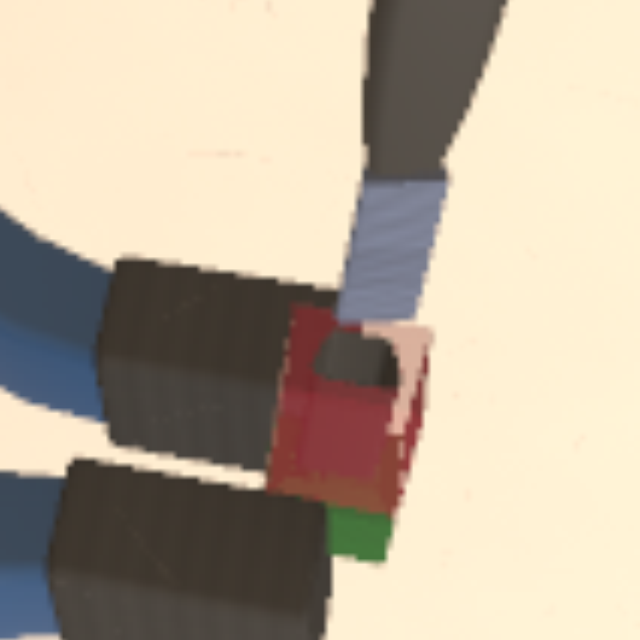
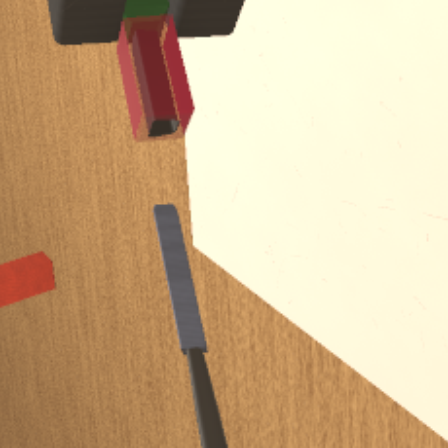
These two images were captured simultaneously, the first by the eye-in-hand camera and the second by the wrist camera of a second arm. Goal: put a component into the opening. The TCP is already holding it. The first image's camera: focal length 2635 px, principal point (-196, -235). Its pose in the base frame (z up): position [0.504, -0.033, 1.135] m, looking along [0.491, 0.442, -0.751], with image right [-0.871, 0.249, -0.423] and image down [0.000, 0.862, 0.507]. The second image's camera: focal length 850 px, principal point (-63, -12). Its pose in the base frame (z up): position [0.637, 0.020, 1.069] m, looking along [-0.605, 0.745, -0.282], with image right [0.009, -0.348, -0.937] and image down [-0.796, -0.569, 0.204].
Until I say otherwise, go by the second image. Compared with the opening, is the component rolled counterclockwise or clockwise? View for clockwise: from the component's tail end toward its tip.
Counterclockwise
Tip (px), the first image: (370, 305)
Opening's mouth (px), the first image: (358, 358)
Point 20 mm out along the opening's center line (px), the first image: (394, 197)
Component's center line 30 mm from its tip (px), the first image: (433, 23)
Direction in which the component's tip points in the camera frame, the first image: [0.06, 0.64, 0.77]
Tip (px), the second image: (165, 208)
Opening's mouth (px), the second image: (164, 128)
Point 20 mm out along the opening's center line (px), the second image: (198, 284)
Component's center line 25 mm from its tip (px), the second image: (212, 434)
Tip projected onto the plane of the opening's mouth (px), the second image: (148, 128)
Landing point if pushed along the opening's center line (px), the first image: (352, 386)
